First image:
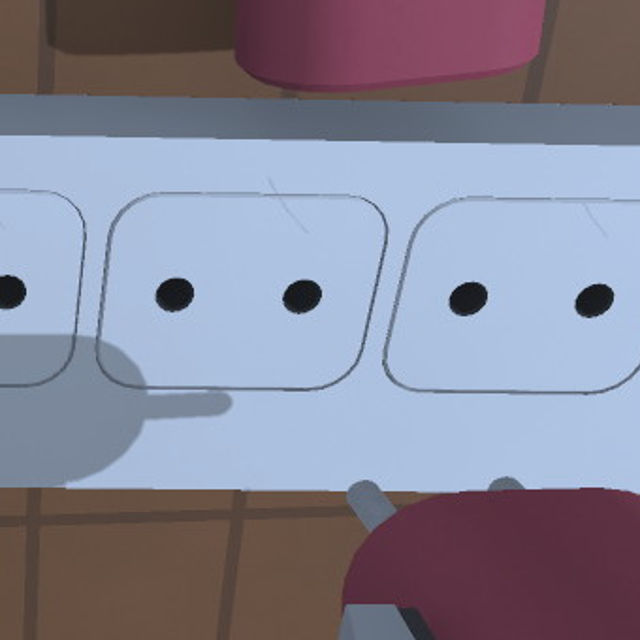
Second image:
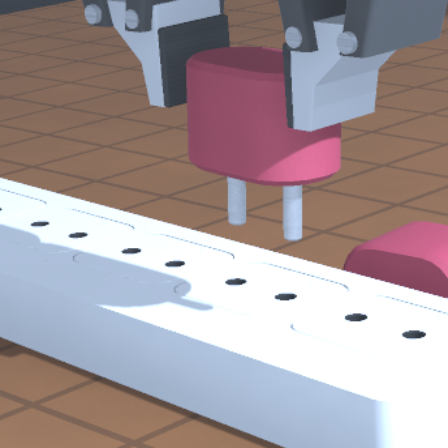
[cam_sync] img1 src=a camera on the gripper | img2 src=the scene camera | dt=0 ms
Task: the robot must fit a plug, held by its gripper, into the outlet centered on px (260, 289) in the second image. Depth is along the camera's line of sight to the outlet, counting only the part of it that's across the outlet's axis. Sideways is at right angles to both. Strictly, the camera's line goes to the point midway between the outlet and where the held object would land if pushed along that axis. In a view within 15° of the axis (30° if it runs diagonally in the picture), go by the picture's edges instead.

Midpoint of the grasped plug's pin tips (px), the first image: (431, 489)
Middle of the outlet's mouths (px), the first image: (238, 295)
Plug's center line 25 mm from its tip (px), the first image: (552, 632)
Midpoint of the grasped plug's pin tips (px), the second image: (264, 231)
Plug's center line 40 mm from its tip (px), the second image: (262, 65)
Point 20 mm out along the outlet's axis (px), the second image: (256, 215)
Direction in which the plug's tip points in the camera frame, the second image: [0.01, 0.94, 0.35]
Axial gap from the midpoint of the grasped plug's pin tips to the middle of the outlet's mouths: 24 mm
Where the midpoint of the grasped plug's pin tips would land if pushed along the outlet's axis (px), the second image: (269, 322)
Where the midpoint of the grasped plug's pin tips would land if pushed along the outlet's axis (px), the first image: (354, 390)

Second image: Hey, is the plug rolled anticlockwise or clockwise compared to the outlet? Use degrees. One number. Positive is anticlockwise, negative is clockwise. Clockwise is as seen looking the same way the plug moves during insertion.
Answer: +1

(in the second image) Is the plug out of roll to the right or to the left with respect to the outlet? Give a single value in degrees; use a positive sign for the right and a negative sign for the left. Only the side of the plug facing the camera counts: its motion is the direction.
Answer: +1

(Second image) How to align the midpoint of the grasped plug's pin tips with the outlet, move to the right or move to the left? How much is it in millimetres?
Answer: Left, 2 mm

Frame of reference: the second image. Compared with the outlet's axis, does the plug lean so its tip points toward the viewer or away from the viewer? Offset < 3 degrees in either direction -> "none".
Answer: none

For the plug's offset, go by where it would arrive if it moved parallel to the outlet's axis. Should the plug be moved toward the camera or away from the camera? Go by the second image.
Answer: away from the camera

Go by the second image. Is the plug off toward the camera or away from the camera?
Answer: toward the camera

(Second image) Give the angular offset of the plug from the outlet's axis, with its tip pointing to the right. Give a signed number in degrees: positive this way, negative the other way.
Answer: -2

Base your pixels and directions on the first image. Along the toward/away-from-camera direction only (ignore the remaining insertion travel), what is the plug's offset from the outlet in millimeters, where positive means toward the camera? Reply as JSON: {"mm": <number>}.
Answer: {"mm": -26}
